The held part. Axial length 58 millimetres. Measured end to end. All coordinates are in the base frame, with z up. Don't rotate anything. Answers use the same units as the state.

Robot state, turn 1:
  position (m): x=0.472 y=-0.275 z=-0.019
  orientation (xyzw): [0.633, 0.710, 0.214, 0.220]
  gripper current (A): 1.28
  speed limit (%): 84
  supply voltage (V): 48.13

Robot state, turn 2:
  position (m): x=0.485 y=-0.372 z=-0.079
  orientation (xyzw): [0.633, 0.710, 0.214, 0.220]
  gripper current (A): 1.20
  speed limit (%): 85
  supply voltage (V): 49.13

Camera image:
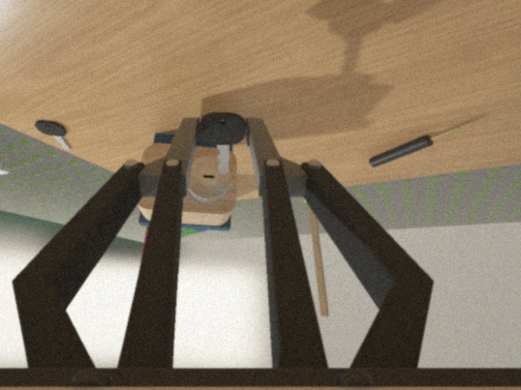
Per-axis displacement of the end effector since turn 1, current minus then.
x=0.013 y=-0.097 z=-0.060

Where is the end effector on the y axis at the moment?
-0.372 m
